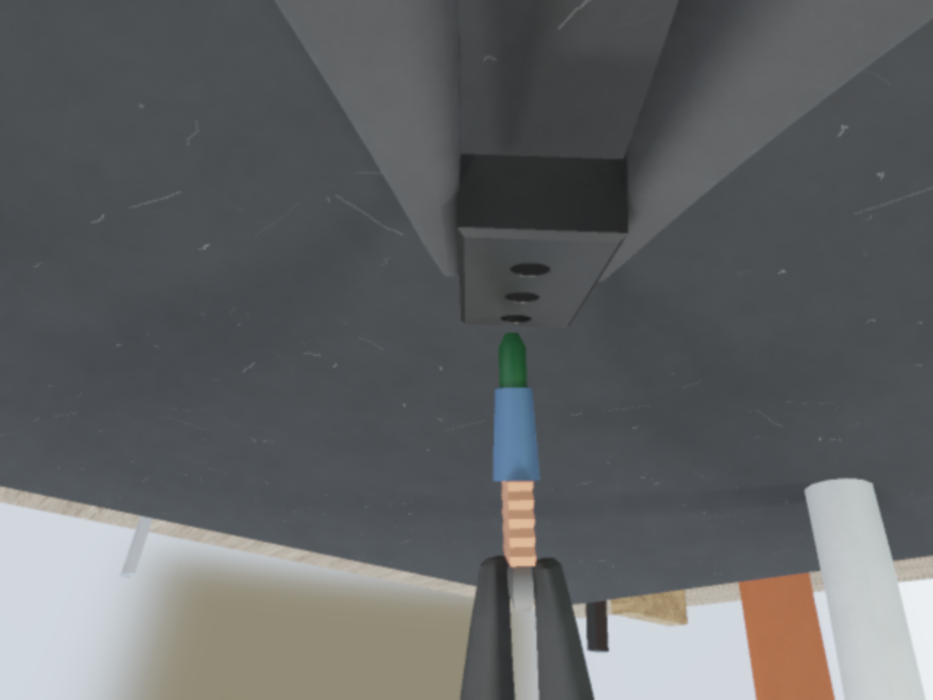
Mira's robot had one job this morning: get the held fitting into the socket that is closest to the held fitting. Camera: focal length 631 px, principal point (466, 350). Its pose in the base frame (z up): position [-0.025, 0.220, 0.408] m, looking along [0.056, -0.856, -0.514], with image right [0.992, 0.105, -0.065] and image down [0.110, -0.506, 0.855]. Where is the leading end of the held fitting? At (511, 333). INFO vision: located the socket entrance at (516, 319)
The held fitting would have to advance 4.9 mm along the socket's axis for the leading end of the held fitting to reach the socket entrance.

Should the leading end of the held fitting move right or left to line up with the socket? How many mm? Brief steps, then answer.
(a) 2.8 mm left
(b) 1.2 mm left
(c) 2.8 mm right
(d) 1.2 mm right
Tip at (511, 333), socket at (516, 319)
Gap along the axis ≈ 4.9 mm
Pushed straight in, it lands at (512, 317)
Its miss has a component of 4.0 px left
Scale that way ≈ 3.44 px/mm
Offset = 4.0 / 3.44 = 1.2 mm
Final answer: d
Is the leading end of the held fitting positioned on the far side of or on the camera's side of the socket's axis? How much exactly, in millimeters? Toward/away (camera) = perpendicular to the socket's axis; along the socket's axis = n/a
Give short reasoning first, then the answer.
Tip at (511, 333), socket at (516, 319)
Gap along the axis ≈ 4.9 mm
Pushed straight in, it lands at (512, 317)
Its miss has a component of 1.8 px towards the camera
Scale that way ≈ 0.9 px/mm
Offset = 1.8 / 0.9 = 2.0 mm
Final answer: camera's side, 2.0 mm
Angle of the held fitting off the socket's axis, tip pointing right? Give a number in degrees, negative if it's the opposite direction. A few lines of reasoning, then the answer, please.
Tip at (511, 333)
50 mm back along its center line: (517, 511)
If it were straight, that would be at (507, 512)
The difference has a component of 10.2 px right
At about 3.65 px/mm, that's 10.2 / 3.65 = 2.8 mm
Its rear end leans asin(2.8 / 50) = 3° that way, so its tip points left
Final answer: -3
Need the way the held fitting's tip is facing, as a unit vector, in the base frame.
[-0.12, 0.37, -0.92]
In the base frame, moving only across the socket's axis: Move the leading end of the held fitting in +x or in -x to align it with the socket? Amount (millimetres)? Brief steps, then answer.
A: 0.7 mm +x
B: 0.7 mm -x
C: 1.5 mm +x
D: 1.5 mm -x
Move right ≈ 1.2 mm, along [0.99, 0.16, -0.01]
Move away from the camera ≈ 2.0 mm, along [0.15, -0.94, -0.32]
x: 1.2 × 0.99 + 2.0 × 0.15 = 1.5 mm
Final answer: C
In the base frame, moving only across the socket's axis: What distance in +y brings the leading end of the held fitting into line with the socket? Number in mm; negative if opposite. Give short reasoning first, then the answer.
Move right ≈ 1.2 mm, along [0.99, 0.16, -0.01]
Move away from the camera ≈ 2.0 mm, along [0.15, -0.94, -0.32]
y: 1.2 × 0.16 + 2.0 × -0.94 = -1.7 mm
Final answer: -1.7
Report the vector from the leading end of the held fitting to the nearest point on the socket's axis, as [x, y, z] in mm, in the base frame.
[1.4, -1.7, -0.6]
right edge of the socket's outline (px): (531, 319)
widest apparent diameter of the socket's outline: 31 px
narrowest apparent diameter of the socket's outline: 8 px
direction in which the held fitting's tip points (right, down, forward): [-0.02, -0.99, 0.15]
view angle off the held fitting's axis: 80°
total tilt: 5°
